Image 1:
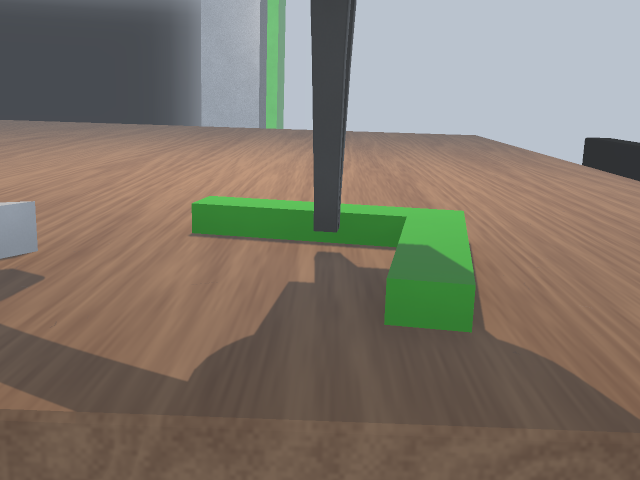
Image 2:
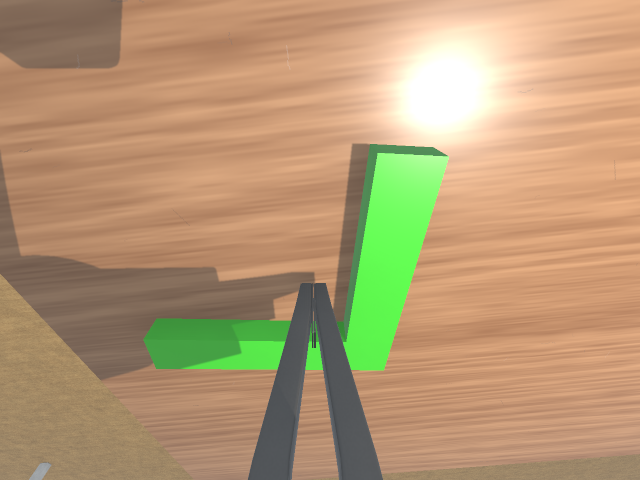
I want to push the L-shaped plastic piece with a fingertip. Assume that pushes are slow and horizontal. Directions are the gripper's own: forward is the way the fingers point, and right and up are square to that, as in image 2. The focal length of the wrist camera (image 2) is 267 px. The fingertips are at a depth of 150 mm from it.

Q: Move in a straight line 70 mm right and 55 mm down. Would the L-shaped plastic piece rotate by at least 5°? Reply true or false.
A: true
